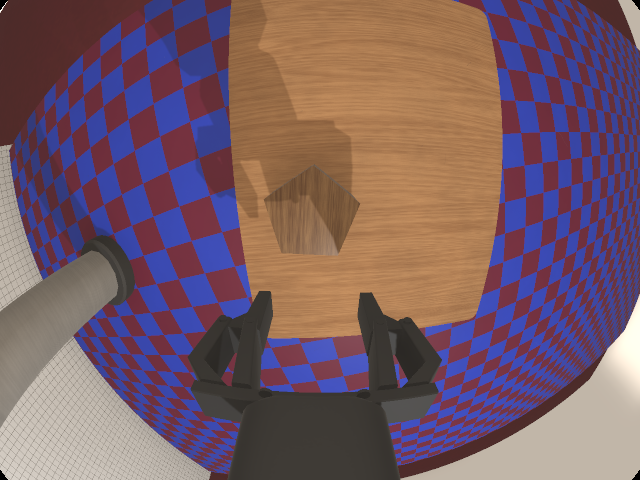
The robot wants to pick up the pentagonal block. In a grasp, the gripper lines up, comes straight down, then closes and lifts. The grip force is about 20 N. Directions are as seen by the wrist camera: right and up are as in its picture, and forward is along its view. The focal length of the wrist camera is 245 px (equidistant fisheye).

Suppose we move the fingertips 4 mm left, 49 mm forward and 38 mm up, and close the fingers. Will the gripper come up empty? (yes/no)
no
